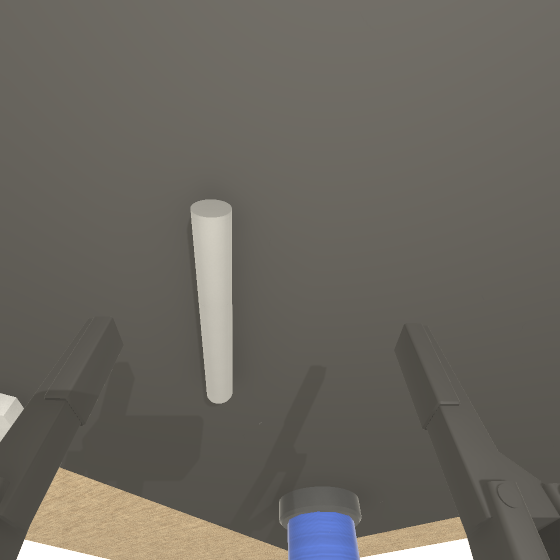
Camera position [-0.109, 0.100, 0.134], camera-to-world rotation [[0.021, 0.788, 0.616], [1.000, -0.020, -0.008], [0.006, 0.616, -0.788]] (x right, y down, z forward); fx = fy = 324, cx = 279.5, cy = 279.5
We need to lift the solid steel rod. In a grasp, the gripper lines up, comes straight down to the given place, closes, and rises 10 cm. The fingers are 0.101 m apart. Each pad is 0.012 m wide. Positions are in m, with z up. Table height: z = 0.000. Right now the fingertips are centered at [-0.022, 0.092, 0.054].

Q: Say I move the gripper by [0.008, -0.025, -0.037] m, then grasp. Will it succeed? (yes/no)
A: no

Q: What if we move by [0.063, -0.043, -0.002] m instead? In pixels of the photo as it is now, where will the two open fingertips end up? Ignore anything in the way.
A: [75, 420] and [283, 422]

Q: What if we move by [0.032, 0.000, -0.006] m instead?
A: [148, 371] and [379, 375]

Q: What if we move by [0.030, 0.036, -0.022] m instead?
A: [234, 339] and [447, 343]

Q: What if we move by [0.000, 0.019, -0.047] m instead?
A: [198, 256] and [410, 262]

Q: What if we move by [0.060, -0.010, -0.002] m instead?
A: [140, 415] and [350, 418]

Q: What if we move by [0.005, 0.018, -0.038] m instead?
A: [194, 276] and [411, 281]

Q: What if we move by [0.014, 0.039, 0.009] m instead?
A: [228, 374] and [502, 379]
